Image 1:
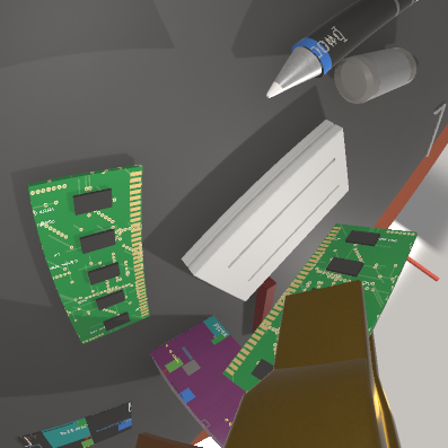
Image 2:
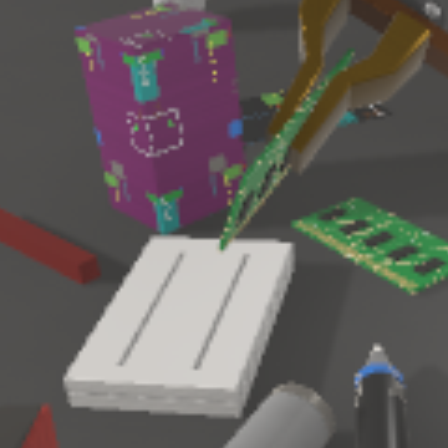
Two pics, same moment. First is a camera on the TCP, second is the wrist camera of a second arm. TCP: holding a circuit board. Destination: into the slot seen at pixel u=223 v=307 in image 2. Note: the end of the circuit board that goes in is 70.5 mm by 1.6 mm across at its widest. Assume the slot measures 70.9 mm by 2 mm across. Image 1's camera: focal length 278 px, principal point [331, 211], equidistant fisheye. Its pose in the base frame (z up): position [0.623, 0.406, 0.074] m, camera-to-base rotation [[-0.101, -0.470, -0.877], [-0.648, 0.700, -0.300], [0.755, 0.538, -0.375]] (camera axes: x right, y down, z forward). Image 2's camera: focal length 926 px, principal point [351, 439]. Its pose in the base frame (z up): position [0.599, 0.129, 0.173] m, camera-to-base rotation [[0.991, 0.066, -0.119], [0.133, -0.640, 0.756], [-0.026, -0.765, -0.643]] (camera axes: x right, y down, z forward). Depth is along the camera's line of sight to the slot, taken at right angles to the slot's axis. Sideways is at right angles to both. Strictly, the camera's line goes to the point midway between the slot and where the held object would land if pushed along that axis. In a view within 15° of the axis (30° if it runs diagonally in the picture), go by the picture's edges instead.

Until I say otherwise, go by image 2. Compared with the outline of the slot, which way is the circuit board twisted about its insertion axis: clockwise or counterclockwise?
It's twisted clockwise.

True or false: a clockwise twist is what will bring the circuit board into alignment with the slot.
False

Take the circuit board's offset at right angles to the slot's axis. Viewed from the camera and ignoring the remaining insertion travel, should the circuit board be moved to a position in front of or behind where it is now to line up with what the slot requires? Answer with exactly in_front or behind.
in_front

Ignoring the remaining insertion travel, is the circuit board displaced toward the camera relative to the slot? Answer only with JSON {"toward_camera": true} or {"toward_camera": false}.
{"toward_camera": false}

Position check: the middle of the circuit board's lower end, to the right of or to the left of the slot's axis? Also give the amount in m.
0.0205 m right

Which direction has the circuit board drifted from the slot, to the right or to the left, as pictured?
It has drifted to the right.

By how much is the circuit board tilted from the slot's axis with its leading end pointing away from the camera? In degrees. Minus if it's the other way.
25

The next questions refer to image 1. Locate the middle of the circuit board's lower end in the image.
[286, 291]

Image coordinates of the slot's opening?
[283, 209]

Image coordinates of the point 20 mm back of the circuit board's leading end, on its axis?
[334, 307]

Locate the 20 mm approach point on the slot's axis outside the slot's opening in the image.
[316, 235]

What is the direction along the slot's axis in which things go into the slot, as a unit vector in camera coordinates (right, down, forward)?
[-0.75, -0.54, 0.38]

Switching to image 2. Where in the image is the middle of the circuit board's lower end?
[273, 185]

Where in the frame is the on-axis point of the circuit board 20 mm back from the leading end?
[289, 142]

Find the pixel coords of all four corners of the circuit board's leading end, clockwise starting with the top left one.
[316, 128], [320, 130], [224, 250], [219, 248]

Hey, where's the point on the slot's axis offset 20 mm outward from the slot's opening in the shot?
[216, 253]

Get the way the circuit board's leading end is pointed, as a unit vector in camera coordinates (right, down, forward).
[-0.33, 0.44, 0.84]

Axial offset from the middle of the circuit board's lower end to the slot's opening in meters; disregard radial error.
0.0315 m

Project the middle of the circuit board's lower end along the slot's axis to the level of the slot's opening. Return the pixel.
[280, 270]

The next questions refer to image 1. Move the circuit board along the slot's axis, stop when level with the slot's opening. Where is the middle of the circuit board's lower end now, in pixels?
[230, 237]

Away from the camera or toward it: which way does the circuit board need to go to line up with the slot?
away

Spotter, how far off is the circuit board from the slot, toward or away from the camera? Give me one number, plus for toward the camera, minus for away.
+16.9 mm
